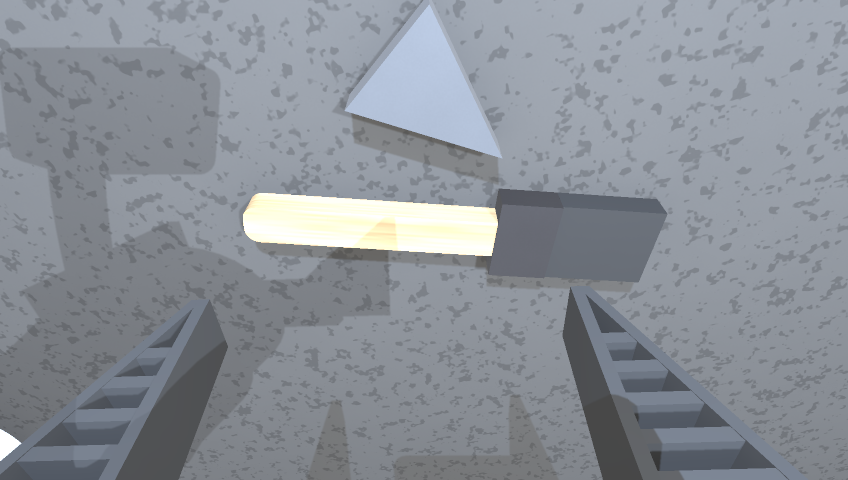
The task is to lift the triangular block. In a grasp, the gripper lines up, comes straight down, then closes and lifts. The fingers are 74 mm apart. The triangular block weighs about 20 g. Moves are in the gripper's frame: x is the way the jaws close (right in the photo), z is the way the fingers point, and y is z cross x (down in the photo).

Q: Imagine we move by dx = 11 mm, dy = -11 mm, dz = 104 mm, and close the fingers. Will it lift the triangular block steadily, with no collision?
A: Yes.

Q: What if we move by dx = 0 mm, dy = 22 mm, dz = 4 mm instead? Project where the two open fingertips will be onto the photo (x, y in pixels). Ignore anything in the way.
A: [250, 375] and [551, 366]

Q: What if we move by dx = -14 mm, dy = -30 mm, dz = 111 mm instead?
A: [254, 40] and [463, 31]
